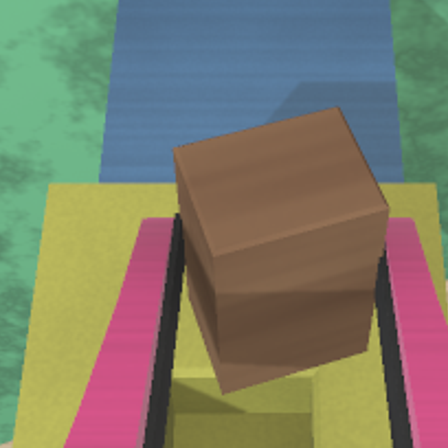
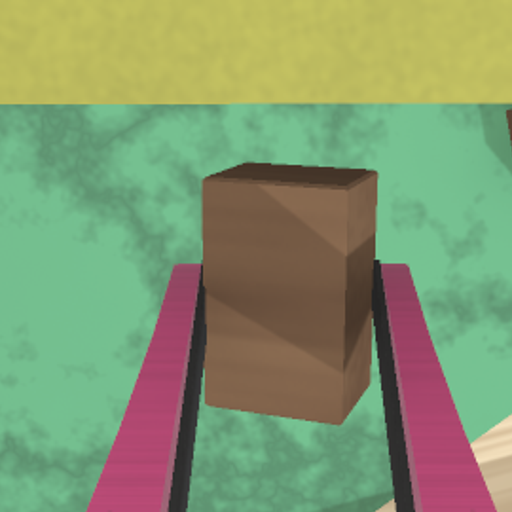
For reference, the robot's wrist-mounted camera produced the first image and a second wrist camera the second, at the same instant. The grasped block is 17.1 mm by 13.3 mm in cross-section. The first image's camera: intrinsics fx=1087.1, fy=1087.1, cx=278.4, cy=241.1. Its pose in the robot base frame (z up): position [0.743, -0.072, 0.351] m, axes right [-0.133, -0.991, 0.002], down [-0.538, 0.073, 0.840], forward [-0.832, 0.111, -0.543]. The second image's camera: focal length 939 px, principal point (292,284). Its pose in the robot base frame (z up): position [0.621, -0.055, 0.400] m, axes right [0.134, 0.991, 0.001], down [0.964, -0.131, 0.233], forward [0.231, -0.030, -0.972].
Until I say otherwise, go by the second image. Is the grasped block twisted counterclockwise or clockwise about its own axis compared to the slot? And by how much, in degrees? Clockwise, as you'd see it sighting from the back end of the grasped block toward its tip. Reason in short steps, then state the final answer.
Across its tip, its midline runs from (224,168) to (364,177)
Matched to the slot, that would run from (218,172) to (366,173)
So it's rolled about 19° counterclockwise
Answer: counterclockwise, 19 degrees
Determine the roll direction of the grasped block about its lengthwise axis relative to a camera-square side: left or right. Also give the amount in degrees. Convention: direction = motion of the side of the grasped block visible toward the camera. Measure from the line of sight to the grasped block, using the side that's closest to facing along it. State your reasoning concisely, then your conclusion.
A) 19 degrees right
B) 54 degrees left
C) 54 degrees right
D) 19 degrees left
Across its tip, its midline runs from (224,168) to (364,177)
Square to the camera, that would run from (218,172) to (366,173)
So it's rolled about 19° left
Answer: D
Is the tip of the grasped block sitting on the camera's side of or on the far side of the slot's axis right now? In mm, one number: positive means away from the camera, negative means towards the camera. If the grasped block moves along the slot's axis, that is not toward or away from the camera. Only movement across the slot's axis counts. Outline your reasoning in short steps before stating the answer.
The second image: tip at (292,173), slot at (335,82)
The first image: tip at (276,325), slot at (238,427)
Let g be the gap along the axis, d the offset away from the second image's camera, and s the offset to the right in the second image
s ≈ -4.7 mm
In the second image it looks 10.2 mm out along the axis: 1.0 g - 0.02 d = 10.2
In the first image it looks 11.1 mm out along the axis: 0.4 g + 0.92 d + 0.06 s = 11.1
Solving: g = 10.4 mm, d = 7.9 mm
Answer: 7.9
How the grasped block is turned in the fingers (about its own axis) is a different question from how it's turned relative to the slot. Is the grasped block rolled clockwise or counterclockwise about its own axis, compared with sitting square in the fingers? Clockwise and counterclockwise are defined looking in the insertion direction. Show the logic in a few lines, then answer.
Across its tip, its midline runs from (224,168) to (364,177)
Square in the fingers, that would run from (218,172) to (366,173)
So it's rolled about 19° counterclockwise
Answer: counterclockwise
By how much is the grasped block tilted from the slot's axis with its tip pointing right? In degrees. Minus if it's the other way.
1
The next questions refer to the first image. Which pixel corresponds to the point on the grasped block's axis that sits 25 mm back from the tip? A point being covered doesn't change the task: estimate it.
(278,193)
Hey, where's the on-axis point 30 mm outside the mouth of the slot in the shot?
(229,302)
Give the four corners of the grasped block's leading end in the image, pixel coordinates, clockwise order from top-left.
(188,299), (325,260), (366,353), (222,396)
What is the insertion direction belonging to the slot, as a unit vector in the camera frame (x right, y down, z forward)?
[0.00, 0.54, 0.84]
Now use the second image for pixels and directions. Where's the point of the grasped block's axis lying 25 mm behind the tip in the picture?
(290,375)
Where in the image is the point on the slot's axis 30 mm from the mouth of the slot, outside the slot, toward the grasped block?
(332,355)
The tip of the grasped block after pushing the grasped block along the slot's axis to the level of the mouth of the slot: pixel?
(292,81)
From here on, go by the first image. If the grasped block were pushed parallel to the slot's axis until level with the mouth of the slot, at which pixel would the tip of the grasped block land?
(276,366)
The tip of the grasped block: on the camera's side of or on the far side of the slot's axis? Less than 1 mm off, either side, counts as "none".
far side
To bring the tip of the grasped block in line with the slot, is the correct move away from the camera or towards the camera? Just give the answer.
towards
